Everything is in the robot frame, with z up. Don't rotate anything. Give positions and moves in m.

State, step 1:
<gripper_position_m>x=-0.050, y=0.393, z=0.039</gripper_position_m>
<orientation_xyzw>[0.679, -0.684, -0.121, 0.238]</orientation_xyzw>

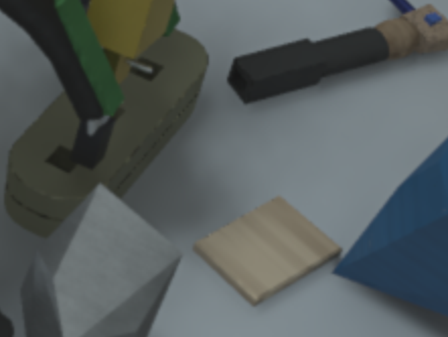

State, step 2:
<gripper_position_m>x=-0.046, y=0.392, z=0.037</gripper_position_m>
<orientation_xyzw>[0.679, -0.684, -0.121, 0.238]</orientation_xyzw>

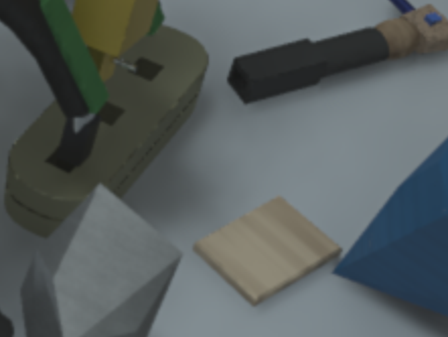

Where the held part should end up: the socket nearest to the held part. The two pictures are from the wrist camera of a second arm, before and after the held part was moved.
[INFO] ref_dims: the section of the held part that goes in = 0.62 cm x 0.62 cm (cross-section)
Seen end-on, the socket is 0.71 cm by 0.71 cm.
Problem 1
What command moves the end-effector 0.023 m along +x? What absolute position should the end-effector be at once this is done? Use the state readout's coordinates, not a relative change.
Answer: x=-0.023, y=0.392, z=0.037
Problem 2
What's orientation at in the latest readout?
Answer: [0.679, -0.684, -0.121, 0.238]
